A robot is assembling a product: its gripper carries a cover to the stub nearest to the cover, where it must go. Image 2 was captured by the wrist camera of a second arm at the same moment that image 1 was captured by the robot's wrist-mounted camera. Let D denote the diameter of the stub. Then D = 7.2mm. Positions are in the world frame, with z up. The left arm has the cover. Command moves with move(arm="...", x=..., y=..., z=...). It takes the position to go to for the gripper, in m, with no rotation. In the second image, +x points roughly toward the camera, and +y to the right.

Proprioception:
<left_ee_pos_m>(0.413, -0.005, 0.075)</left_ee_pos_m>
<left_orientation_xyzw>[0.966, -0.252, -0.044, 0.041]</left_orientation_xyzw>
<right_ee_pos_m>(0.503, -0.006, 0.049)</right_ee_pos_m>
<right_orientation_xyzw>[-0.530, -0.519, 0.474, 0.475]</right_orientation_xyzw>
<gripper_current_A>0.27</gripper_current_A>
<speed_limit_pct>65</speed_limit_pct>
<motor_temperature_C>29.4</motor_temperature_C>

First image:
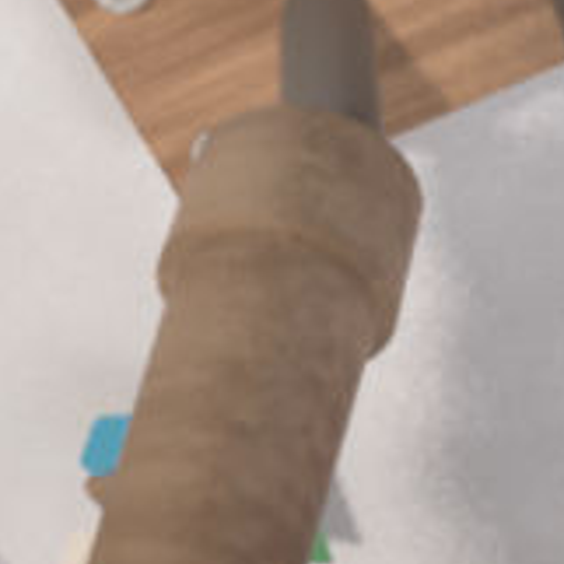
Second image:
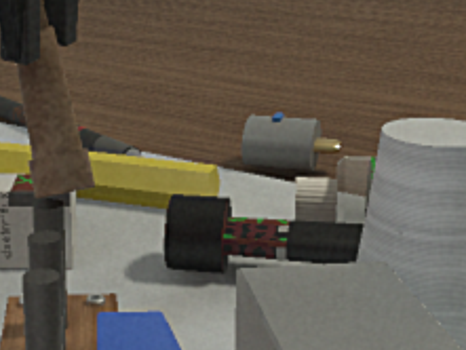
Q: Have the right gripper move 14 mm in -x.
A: move(arm="right", x=0.489, y=-0.006, z=0.049)

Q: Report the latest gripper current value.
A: 0.27 A
